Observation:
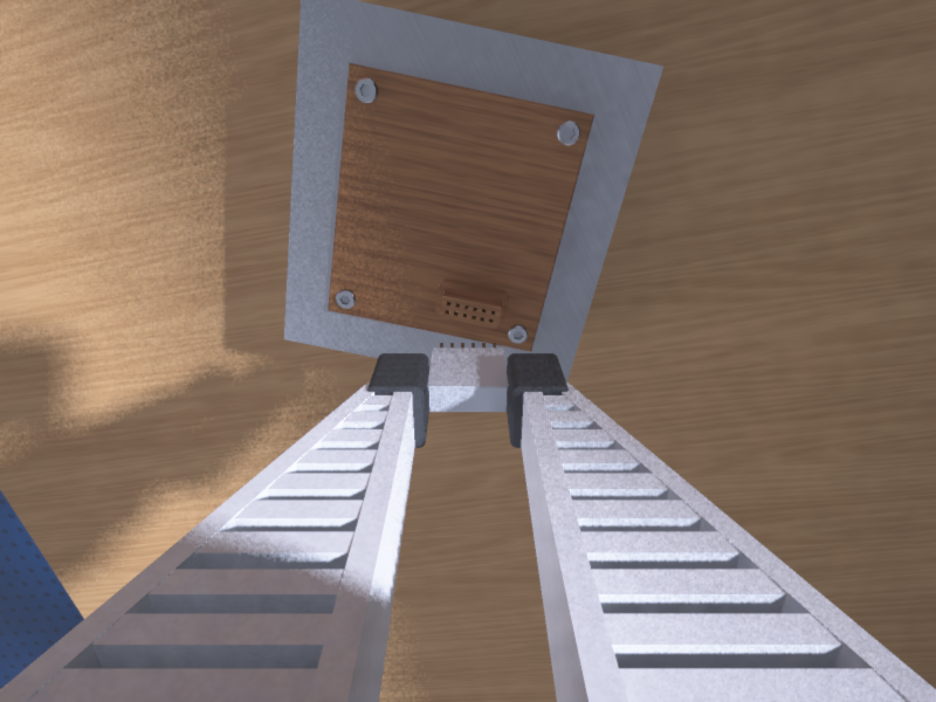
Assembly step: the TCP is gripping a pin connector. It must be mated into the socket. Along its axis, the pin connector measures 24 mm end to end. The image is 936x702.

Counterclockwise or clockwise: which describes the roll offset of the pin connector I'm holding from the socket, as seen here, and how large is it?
Counterclockwise, 11°.
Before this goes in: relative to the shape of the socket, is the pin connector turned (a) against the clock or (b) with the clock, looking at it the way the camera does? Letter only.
a
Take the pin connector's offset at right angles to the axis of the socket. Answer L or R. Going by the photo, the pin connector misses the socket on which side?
R
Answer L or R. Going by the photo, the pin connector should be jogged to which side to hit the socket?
L
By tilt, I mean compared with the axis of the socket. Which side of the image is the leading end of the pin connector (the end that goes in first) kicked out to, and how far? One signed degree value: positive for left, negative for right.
4°
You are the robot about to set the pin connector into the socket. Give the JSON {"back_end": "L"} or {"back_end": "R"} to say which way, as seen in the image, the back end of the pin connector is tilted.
{"back_end": "R"}
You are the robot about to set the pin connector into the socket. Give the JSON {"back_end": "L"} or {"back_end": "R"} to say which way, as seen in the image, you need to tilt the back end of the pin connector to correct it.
{"back_end": "L"}
